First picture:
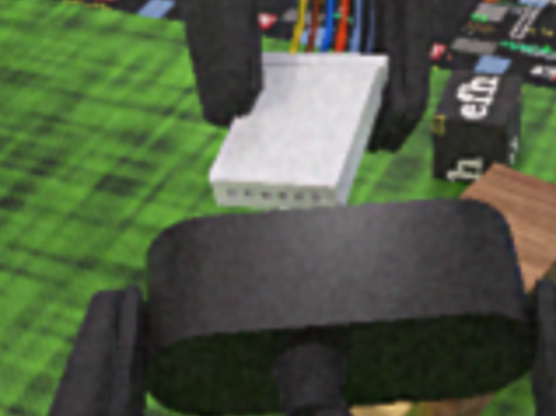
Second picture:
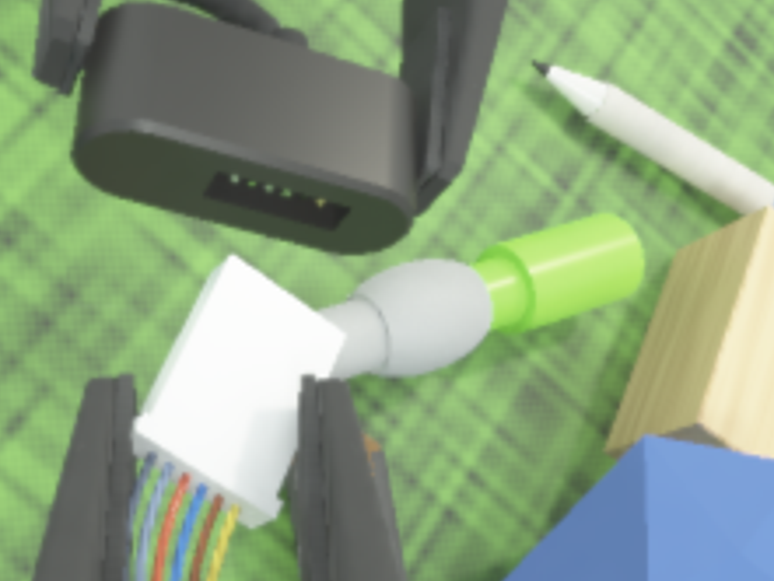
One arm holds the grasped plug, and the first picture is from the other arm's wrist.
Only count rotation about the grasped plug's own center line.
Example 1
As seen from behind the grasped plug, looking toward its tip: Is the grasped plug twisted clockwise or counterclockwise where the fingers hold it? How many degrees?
clockwise, 29 degrees
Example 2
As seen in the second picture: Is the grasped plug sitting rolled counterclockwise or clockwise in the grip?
clockwise
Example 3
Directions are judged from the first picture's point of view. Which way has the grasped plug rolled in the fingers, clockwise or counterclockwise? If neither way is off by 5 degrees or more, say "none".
counterclockwise
